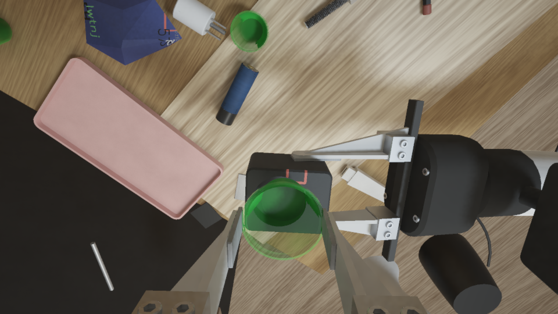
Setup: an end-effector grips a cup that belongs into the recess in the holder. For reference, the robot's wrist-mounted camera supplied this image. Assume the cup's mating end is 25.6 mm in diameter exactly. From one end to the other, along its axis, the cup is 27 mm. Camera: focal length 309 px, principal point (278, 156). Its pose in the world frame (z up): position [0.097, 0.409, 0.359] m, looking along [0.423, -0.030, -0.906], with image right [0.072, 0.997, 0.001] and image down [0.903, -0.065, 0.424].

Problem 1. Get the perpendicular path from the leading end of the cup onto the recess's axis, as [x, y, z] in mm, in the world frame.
[7.1, -2.7, 1.1]
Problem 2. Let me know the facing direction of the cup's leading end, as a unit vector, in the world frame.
[0.19, 0.01, -0.98]
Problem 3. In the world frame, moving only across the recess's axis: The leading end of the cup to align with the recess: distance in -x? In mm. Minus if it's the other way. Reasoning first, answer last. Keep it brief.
Move right ≈ -2.4 mm, along [0.04, 1.00, -0.01]
Move away from the camera ≈ 7.3 mm, along [0.99, -0.04, 0.15]
x: -2.4 × 0.04 + 7.3 × 0.99 = 7.1 mm
Answer: -7.1
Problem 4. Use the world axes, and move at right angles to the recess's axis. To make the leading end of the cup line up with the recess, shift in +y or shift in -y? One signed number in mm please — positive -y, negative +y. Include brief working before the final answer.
Move right ≈ -2.4 mm, along [0.04, 1.00, -0.01]
Move away from the camera ≈ 7.3 mm, along [0.99, -0.04, 0.15]
y: -2.4 × 1.0 + 7.3 × -0.04 = -2.7 mm
Answer: +2.7
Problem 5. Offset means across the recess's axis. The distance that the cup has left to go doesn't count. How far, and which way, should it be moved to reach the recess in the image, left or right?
2.4 mm left
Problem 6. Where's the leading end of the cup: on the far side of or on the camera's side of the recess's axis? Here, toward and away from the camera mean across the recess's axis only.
camera's side
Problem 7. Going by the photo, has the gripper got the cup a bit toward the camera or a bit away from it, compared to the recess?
A bit toward the camera, 7.3 mm.
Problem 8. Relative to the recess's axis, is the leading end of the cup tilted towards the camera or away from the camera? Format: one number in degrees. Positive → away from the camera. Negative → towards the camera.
+2
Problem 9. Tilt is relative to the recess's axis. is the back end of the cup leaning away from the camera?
no
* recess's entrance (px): (279, 202)
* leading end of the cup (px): (283, 200)
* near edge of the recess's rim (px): (278, 176)
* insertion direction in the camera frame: [-0.01, -0.28, 0.96]
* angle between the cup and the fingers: 1°
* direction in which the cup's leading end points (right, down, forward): [0.02, -0.24, 0.97]
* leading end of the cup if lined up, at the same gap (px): (279, 212)
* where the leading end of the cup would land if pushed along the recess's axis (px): (282, 190)
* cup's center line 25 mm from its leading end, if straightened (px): (284, 222)
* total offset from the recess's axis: 7.7 mm
